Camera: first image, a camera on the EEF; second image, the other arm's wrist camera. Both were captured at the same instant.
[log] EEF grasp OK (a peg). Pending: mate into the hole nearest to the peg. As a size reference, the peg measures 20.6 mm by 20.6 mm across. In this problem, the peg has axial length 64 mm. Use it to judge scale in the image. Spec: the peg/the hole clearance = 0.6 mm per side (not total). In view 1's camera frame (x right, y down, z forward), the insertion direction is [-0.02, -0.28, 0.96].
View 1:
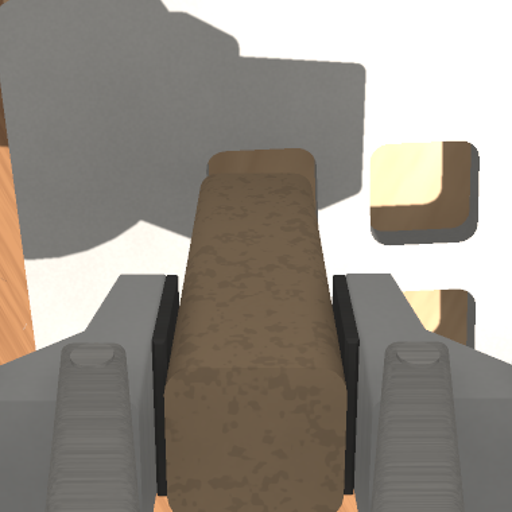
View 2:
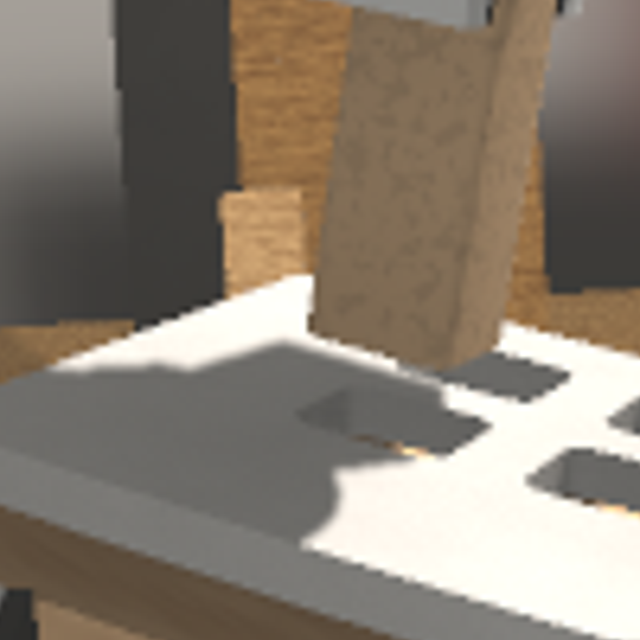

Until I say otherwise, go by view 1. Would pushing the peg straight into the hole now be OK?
Not yet. Roll the peg 3° anticlockwise, as seen from its rear end. Shift the peg 1 mm to the right. Then push it straight in.

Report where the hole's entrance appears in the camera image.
(263, 201)

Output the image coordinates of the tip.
(255, 225)

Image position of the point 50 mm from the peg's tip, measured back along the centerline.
(255, 378)

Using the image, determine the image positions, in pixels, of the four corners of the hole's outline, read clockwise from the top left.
(204, 152), (316, 147), (319, 248), (211, 253)

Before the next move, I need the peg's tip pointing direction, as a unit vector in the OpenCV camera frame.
[-0.02, -0.27, 0.96]

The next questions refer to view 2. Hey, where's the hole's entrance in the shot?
(395, 420)

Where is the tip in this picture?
(404, 337)

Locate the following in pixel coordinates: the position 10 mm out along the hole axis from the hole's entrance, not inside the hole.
(406, 348)

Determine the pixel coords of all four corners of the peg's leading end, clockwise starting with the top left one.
(296, 331), (370, 304), (508, 342), (440, 373)

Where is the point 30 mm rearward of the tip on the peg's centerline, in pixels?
(439, 111)

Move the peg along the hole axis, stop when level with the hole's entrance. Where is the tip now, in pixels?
(390, 423)

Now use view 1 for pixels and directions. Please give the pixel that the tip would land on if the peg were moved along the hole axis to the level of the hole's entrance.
(255, 201)
